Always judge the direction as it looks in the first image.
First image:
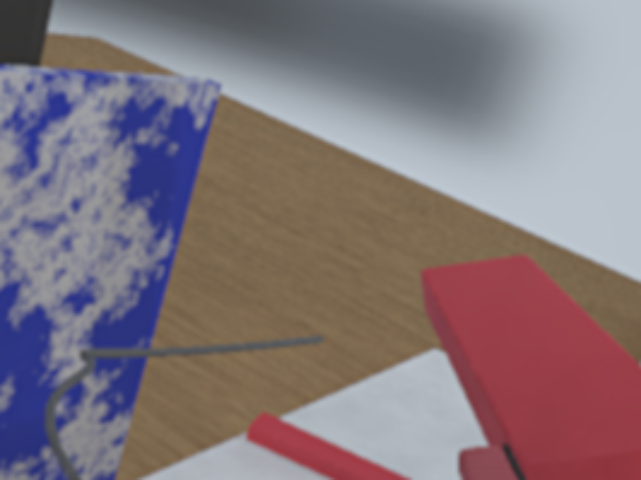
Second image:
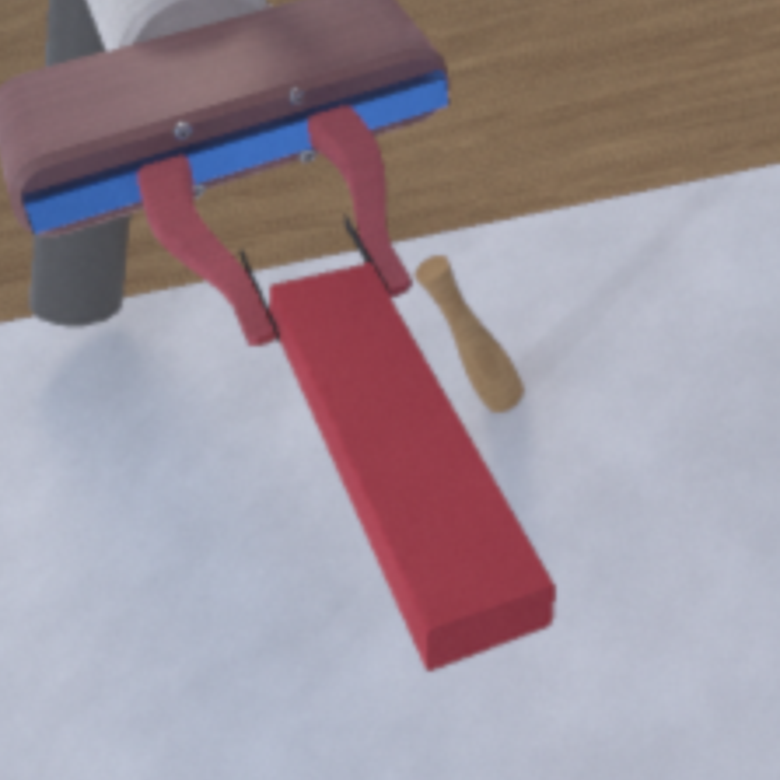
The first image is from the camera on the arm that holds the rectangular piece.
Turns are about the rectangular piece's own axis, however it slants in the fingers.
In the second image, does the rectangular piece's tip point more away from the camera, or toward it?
toward
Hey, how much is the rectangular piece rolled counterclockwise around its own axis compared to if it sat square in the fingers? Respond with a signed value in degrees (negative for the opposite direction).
8.4
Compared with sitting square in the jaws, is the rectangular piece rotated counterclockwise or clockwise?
counterclockwise
